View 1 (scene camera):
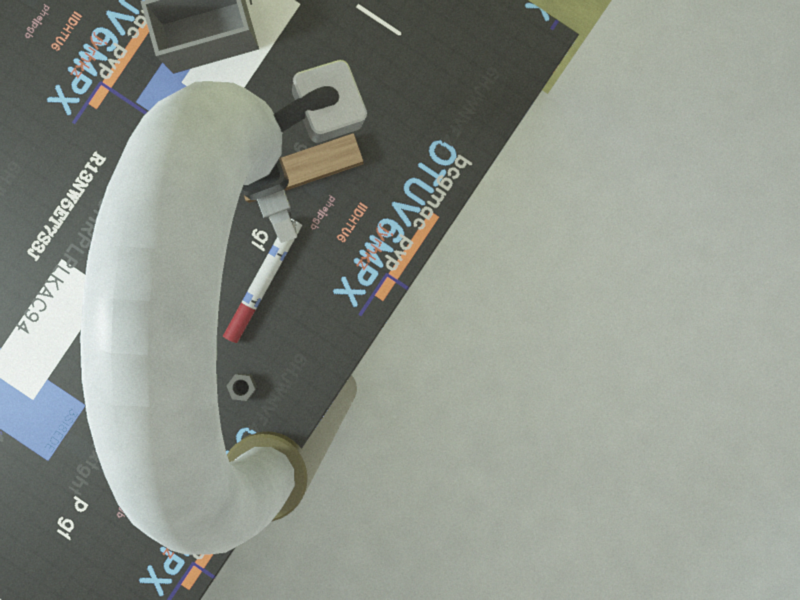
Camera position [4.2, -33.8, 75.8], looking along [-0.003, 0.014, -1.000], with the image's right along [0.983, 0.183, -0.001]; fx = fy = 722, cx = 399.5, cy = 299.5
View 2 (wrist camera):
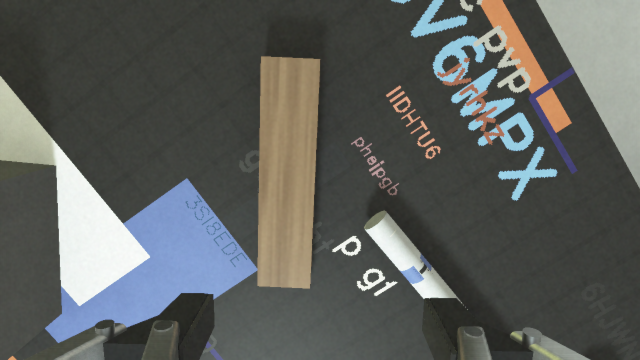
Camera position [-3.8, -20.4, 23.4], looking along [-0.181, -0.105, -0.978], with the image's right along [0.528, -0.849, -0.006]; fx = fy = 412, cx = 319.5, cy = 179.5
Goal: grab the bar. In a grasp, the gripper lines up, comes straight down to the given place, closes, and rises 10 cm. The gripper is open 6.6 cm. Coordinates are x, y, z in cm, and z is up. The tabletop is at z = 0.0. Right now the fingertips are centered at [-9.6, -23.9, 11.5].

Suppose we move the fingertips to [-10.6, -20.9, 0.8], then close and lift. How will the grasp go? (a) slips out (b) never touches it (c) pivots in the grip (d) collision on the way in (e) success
e

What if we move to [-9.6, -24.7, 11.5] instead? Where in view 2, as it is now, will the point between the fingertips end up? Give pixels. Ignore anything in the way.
[339, 324]

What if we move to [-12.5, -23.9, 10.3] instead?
[275, 357]

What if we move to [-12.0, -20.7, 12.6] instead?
[186, 340]
